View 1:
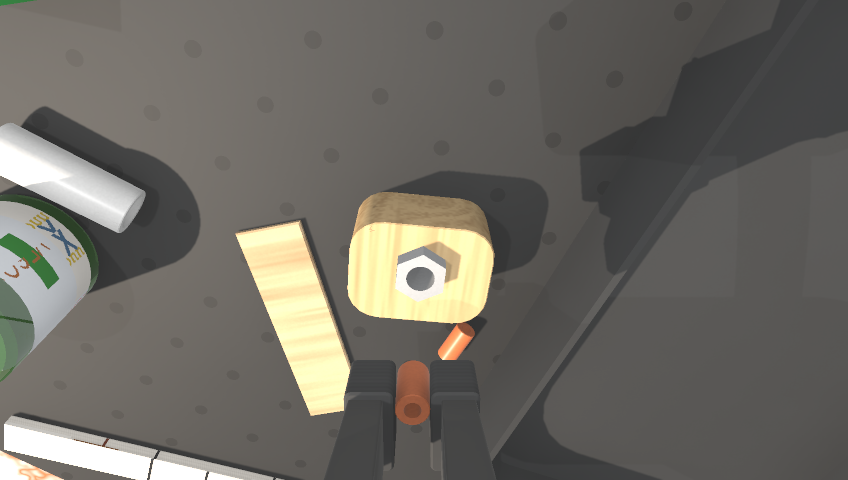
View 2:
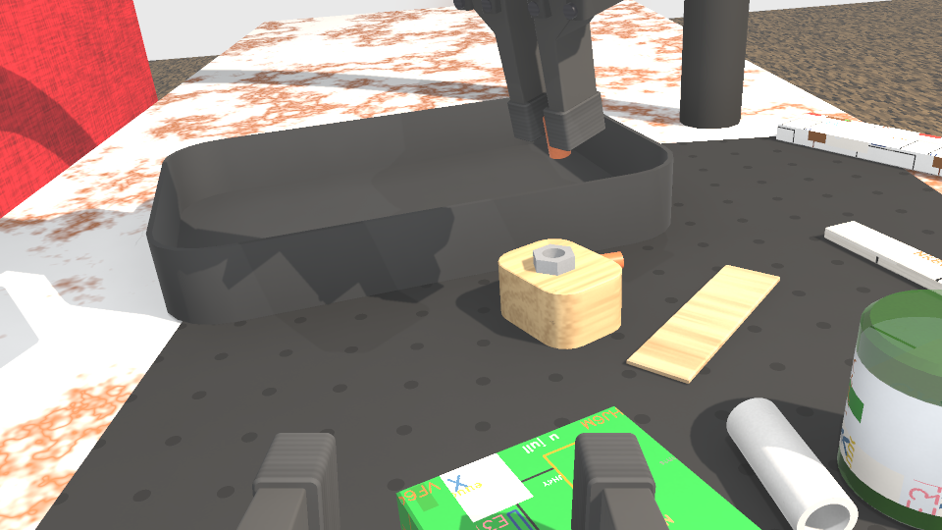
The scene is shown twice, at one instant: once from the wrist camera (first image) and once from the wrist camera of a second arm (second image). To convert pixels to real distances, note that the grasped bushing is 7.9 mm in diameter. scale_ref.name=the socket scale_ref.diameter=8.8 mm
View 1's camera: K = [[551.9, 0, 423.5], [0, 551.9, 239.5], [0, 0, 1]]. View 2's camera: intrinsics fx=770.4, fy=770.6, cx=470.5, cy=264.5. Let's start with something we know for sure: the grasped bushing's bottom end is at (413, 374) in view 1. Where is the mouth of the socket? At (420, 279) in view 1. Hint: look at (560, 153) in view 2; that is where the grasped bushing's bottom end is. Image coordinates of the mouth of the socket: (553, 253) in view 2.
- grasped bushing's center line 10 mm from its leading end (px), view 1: (412, 397)
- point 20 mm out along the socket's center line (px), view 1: (420, 317)
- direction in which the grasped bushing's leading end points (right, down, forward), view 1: [-0.01, -0.30, 0.95]
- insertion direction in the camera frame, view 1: [0.00, -0.48, 0.88]
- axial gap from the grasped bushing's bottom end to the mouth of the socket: 39.1 mm
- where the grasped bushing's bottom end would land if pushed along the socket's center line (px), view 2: (562, 251)
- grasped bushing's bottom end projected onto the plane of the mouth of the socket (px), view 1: (415, 287)
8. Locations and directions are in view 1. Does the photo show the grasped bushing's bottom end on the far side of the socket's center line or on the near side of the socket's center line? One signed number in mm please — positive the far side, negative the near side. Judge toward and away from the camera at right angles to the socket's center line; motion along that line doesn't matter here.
3.2
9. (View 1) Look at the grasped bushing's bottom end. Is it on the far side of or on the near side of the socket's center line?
far side
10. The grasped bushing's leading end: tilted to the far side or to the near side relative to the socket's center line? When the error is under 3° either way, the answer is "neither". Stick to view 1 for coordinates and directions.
far side
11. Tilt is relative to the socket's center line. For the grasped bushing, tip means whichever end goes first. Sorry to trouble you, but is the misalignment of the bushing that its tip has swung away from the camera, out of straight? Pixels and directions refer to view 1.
Yes
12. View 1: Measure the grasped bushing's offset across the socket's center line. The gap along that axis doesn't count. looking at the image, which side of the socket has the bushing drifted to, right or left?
left
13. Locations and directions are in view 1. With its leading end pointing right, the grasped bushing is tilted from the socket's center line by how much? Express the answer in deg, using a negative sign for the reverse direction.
0
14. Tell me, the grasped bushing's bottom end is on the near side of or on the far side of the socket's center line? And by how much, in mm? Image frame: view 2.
1.1 mm to the far side
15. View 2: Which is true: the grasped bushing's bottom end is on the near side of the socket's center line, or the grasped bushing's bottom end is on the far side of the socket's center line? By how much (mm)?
1.1 mm to the far side
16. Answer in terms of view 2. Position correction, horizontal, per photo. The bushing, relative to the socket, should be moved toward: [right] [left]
Left
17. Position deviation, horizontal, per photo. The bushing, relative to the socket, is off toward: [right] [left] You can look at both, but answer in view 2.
Right
